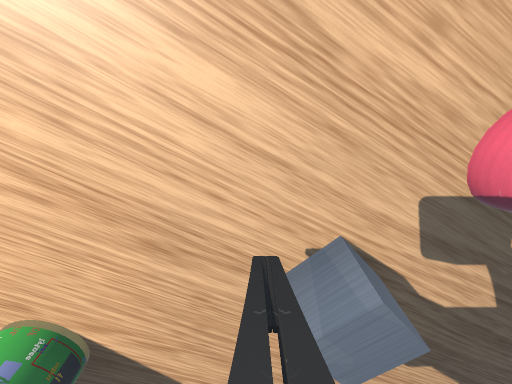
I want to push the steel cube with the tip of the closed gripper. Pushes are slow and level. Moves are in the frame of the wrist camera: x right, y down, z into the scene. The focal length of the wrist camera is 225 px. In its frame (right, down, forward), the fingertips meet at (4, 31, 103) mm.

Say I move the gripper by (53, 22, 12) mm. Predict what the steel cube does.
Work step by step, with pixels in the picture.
The push goes from (265, 258) to (368, 294).
In the picture, it goes mostly right.
The center of mass is at (344, 308). Projected to the push's height, it's at (352, 325).
The push's line passes above the center of mass.
Pushing right, above the center of mass, turns it clockwise.
Answer: It slides, and turns clockwise by about 25° (seen from above).
